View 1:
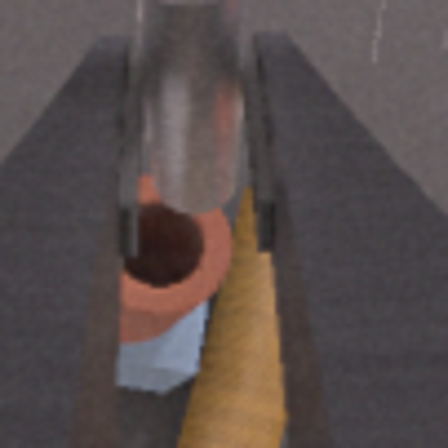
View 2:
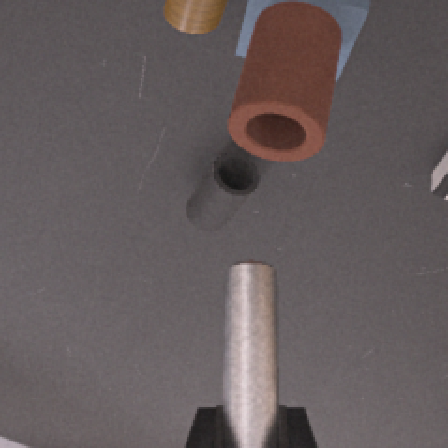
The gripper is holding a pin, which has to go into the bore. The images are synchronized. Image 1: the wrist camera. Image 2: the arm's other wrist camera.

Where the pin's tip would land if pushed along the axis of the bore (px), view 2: (278,140)
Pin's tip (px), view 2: (251,268)
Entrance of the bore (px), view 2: (275,133)
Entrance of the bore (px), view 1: (159,243)
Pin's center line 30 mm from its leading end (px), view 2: (251,440)
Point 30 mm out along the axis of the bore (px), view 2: (246,270)
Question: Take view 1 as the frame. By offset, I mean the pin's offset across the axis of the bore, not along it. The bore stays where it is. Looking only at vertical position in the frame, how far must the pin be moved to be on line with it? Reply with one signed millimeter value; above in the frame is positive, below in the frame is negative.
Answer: -2.1 mm
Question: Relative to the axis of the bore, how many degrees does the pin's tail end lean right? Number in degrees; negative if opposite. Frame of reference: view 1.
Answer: -11
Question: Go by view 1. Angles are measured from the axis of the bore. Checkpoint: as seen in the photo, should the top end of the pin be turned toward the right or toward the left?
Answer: right
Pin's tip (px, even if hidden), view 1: (195,178)
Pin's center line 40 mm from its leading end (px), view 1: (192,28)
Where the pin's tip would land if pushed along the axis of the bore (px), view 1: (154,228)
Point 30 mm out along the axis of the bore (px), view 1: (203,193)
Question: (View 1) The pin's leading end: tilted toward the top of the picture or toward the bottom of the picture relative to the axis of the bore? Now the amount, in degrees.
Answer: Down, 6°
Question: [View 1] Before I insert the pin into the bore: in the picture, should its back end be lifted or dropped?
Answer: Dropped
